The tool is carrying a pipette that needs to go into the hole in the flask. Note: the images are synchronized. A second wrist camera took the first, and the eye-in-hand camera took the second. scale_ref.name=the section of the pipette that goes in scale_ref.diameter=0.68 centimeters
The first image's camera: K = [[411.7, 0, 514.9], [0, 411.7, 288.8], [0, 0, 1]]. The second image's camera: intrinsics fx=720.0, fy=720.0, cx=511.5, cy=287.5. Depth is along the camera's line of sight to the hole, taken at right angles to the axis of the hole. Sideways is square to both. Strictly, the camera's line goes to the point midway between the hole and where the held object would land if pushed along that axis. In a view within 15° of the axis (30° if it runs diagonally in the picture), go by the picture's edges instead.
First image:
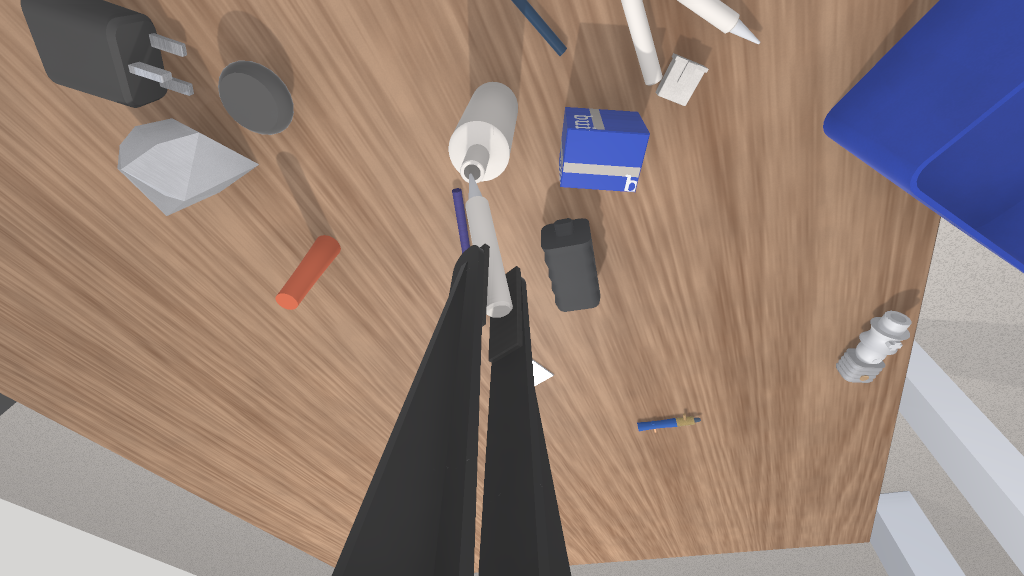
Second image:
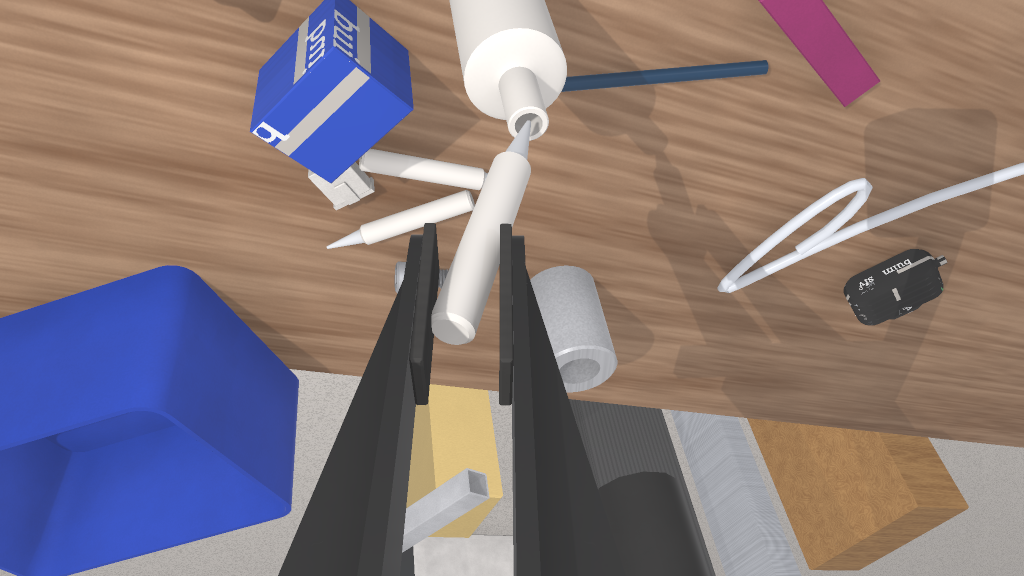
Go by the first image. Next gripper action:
Swing the pipette's back end 19 degrees left and 9 degrees toward the camera, pivoting on its leading end. Shift the pipette 1.0 mm toward the camera. Then push it straight in.
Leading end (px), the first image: [470, 174]
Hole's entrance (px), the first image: [472, 172]
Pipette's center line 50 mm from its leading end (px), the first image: [489, 263]
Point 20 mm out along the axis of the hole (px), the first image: [465, 193]
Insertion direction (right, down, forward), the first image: [0.06, -0.64, 0.77]
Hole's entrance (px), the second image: [528, 125]
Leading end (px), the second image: [528, 122]
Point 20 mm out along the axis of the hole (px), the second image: [541, 174]
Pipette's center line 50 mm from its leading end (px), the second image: [478, 256]
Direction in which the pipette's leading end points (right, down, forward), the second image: [0.23, -0.72, 0.65]
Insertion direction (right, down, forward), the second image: [-0.14, -0.74, 0.65]
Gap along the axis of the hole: 0.4 mm
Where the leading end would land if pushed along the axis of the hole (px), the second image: [528, 121]
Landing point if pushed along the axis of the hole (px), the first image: [470, 174]
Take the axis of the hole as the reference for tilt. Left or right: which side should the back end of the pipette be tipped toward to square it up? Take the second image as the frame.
Right
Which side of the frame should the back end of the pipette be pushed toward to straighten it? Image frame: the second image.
Right
